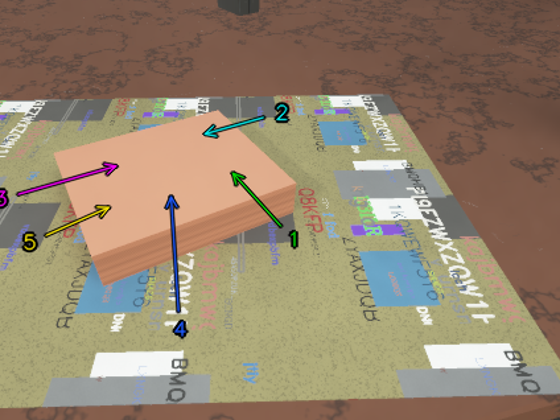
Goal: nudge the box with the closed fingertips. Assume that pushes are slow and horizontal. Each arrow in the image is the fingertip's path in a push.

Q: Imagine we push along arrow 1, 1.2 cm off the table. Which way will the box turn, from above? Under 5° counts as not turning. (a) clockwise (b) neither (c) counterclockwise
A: c
